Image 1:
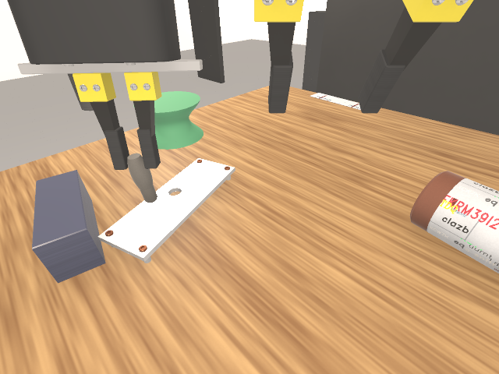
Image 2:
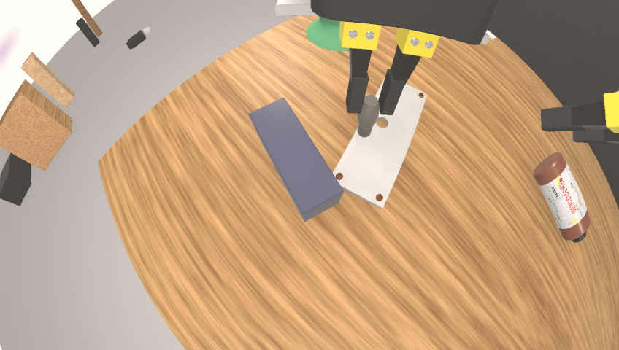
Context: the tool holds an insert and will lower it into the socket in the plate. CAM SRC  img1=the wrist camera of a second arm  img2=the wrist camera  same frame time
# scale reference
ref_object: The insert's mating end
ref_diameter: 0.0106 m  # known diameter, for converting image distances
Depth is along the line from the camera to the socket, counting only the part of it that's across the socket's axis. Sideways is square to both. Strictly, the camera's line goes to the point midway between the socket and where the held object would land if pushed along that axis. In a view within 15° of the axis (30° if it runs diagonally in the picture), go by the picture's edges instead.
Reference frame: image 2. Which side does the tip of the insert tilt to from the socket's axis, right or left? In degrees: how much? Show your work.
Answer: Tip at (363, 132)
30 mm back along its center line: (368, 110)
If it were straight, that would be at (372, 110)
The difference has a component of 3.0 px left
At about 1.5 px/mm, that's 3.0 / 1.5 = 2.0 mm
Its back end leans asin(2.0 / 30) = 4° that way, so its tip points right
Answer: Right, 4 degrees
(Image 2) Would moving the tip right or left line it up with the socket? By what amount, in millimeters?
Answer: Right, 10.3 mm
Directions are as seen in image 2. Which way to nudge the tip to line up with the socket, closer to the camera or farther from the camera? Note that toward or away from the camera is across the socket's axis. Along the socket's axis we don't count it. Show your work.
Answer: Image 2: tip at (363, 132), socket at (382, 122)
Image 1: tip at (151, 199), socket at (175, 191)
Let g be the gap along the axis, d the offset away from image 2's camera, and s the offset to the right in image 2
s ≈ -10.3 mm
In image 2 it looks -13.6 mm out along the axis: 0.6 g + 0.8 d + 0.04 s = -13.6
In image 1 it looks -19.5 mm across the axis (right is positive): 0.7 d + 0.71 s = -19.5
Solving: g = 1.2 mm, d = -17.4 mm
Answer: Farther
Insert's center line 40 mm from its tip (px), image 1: (134, 157)
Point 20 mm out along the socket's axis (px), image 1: (170, 172)
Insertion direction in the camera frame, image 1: [0.03, 0.81, 0.59]
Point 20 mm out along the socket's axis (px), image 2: (388, 108)
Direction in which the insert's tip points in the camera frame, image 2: [0.09, 0.33, 0.94]
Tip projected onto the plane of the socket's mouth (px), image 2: (363, 133)
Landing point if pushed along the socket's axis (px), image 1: (151, 200)
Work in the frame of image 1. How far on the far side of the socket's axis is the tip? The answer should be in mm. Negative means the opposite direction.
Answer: -4.1
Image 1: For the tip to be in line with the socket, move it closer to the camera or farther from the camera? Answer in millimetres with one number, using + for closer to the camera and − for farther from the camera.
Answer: -4.1
